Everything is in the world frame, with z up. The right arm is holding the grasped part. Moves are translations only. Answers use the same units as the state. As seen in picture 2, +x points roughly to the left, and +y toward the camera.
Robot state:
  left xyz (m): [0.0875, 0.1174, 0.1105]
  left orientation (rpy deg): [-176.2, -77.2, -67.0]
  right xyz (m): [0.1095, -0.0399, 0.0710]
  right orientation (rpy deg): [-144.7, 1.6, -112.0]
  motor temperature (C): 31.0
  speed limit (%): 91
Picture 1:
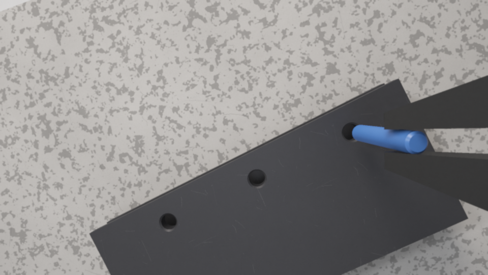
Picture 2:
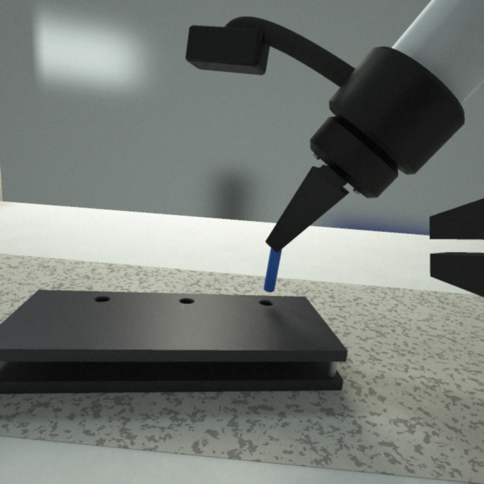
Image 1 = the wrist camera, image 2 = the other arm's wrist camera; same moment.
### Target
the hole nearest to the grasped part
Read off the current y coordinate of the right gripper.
-0.0399
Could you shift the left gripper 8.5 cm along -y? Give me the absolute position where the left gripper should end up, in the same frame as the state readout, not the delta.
[0.0875, 0.0324, 0.1105]
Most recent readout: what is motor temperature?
31.0 C
